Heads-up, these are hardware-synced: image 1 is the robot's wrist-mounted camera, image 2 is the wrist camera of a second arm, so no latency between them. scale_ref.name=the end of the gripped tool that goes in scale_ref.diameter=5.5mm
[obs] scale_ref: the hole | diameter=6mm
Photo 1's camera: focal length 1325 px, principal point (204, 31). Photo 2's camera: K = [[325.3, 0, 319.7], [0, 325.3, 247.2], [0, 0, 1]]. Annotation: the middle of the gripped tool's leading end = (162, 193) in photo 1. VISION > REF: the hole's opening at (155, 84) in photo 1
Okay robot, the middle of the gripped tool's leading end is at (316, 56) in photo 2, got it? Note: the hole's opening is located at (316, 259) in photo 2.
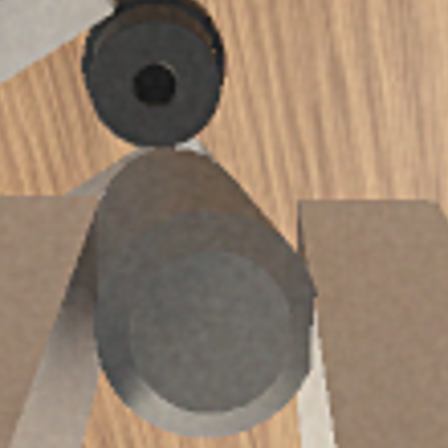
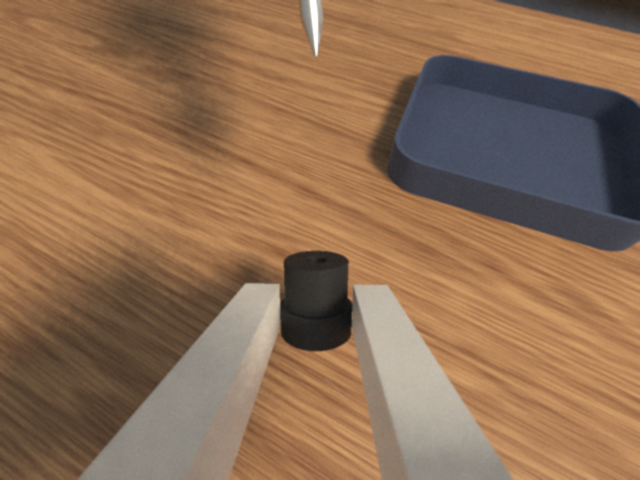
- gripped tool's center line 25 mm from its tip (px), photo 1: (175, 231)
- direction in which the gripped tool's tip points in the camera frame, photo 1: [-0.08, -0.01, 1.00]
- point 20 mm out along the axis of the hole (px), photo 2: (316, 190)
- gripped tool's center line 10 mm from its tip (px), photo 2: (311, 12)
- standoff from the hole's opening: 53 mm
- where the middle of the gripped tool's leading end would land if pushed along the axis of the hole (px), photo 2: (316, 259)
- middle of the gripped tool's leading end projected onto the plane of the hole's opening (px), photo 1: (155, 84)

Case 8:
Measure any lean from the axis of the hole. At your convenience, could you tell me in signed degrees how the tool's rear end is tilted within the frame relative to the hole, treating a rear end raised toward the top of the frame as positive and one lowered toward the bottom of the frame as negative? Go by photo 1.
+10°

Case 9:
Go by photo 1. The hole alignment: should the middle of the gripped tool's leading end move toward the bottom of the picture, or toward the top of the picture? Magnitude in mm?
0 mm
